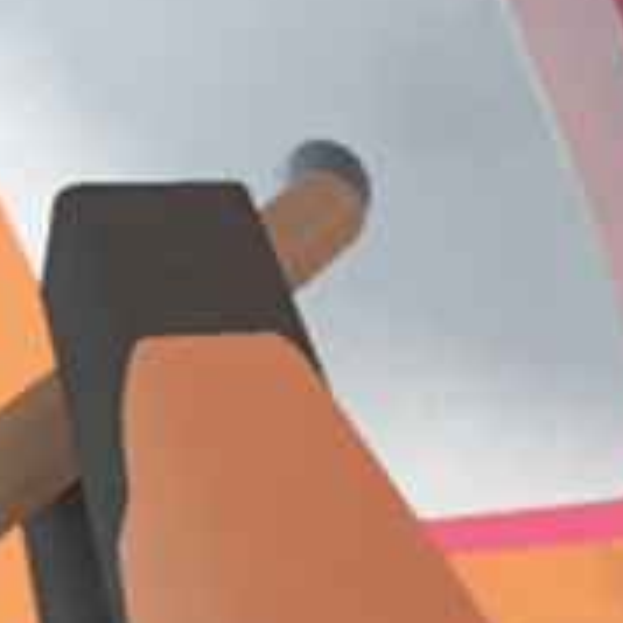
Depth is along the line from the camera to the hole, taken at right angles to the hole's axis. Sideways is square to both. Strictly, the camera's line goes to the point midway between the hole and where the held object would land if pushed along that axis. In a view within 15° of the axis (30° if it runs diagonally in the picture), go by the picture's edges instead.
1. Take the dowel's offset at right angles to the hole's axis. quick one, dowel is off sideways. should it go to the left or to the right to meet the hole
to the left

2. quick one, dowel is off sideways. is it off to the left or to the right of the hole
to the right

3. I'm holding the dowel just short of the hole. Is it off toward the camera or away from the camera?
It's off toward the camera.

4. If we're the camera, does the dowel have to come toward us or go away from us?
away from us

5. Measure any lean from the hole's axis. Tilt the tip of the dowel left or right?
Left

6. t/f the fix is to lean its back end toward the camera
true
